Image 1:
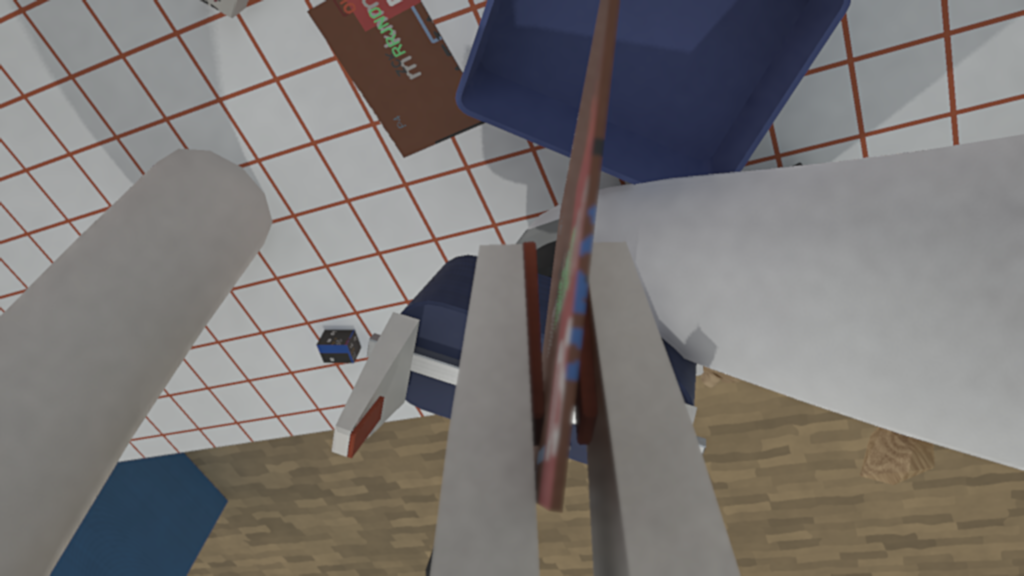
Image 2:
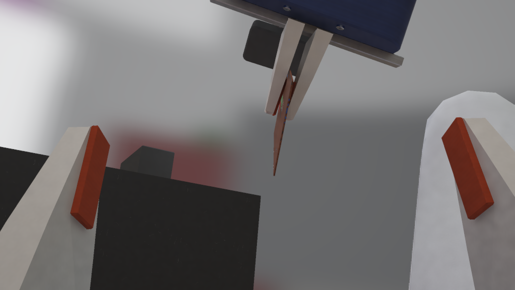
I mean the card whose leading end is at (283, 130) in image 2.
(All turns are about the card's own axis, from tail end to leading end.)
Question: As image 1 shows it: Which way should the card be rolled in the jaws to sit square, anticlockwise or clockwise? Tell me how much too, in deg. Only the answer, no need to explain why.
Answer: anticlockwise, 9 deg

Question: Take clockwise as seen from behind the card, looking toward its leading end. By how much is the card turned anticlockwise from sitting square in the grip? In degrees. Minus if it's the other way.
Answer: -9

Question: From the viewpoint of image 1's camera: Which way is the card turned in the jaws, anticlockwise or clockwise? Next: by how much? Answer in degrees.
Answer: clockwise, 9 deg

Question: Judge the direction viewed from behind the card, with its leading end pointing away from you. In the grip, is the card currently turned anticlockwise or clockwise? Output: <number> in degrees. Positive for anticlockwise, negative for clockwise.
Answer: -9
